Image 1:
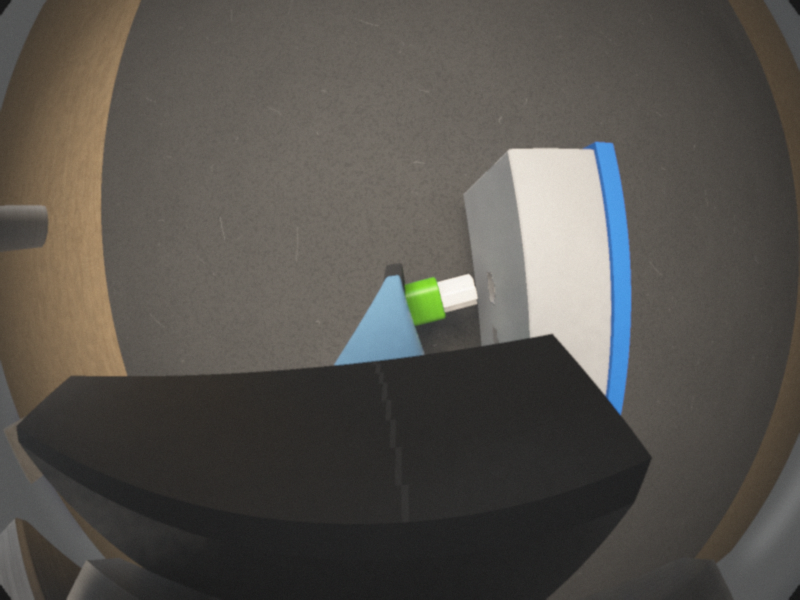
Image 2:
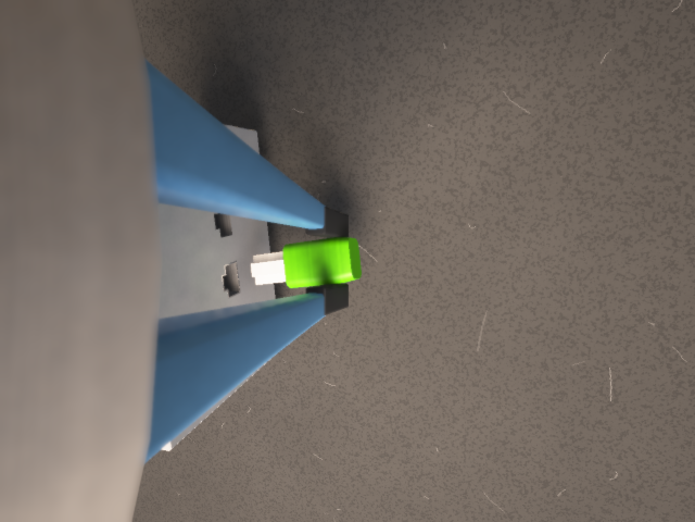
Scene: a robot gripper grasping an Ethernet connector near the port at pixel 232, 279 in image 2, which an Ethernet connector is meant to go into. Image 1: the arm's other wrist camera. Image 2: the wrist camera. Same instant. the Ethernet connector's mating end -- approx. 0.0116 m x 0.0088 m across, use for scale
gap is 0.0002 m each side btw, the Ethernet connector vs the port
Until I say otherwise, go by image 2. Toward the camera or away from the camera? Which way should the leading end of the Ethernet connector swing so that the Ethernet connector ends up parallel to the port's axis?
toward

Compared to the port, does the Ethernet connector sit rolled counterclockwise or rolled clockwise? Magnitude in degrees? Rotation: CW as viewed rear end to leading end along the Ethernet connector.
12° clockwise

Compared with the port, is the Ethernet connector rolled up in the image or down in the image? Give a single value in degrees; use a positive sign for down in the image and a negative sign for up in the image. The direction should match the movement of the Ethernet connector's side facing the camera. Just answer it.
-12
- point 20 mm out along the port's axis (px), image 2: (279, 280)
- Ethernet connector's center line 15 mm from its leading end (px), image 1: (440, 297)
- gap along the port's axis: 0.51 cm
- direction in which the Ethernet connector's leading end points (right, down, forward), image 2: [-0.93, 0.11, 0.34]
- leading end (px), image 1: (473, 288)
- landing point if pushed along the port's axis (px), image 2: (248, 269)
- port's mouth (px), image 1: (490, 288)
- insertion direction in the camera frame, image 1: [0.99, -0.14, -0.06]

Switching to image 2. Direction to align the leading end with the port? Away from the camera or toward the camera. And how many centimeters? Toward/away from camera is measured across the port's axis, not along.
1.03 cm toward

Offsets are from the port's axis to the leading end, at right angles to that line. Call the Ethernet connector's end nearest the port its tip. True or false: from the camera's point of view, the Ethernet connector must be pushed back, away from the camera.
False
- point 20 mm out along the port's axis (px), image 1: (442, 294)
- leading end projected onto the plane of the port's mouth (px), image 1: (484, 287)
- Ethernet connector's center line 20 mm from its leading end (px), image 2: (303, 264)

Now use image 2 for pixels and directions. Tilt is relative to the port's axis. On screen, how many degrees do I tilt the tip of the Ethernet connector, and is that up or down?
6°, up

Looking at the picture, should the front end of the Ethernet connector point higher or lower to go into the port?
higher
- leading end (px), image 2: (258, 270)
